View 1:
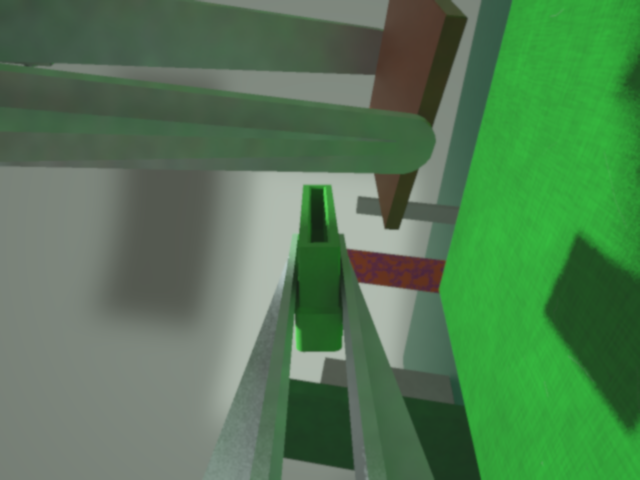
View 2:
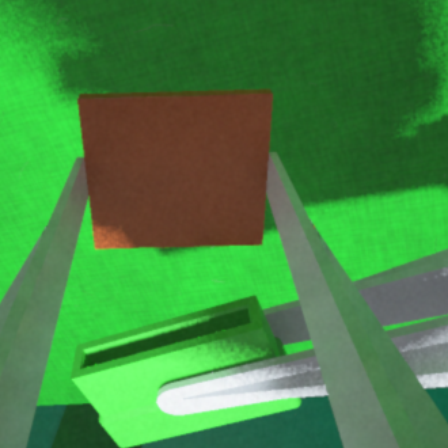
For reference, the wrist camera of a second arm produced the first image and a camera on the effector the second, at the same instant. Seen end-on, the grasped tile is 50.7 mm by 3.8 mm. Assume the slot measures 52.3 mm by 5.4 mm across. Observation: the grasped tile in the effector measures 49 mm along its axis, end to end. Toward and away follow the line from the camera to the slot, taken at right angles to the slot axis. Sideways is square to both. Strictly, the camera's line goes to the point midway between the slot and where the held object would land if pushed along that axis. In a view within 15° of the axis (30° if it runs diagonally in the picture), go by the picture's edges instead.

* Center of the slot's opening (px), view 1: (318, 209)
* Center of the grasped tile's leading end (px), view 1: (379, 172)
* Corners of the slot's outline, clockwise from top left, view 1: (310, 186), (323, 186), (328, 241), (309, 241)
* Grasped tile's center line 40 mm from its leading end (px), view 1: (413, 26)
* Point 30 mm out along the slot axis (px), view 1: (317, 119)
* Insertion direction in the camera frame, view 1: [-0.01, 0.90, 0.43]
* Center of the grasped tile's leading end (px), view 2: (178, 243)
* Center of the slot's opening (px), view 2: (163, 337)
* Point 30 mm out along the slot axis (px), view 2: (120, 267)
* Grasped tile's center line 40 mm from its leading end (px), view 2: (175, 123)
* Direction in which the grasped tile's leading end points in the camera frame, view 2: [0.03, 0.89, 0.45]
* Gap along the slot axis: 16 mm
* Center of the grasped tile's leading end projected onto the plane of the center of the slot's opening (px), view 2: (196, 279)
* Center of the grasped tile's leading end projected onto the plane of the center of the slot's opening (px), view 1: (375, 221)
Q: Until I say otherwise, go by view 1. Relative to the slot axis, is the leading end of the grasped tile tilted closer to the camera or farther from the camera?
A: Farther
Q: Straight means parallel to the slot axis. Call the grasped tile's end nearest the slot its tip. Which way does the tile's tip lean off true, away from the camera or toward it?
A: Away
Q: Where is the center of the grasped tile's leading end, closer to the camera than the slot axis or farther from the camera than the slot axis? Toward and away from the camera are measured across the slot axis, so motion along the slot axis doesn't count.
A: Closer
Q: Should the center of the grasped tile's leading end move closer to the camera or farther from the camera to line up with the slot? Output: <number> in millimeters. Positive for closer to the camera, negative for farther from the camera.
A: -10
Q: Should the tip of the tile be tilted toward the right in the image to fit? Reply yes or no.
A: yes
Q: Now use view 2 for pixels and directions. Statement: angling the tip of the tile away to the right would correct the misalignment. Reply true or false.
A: true
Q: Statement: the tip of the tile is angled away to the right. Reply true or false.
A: false
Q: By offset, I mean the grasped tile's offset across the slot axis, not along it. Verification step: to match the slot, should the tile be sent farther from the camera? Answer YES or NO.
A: NO
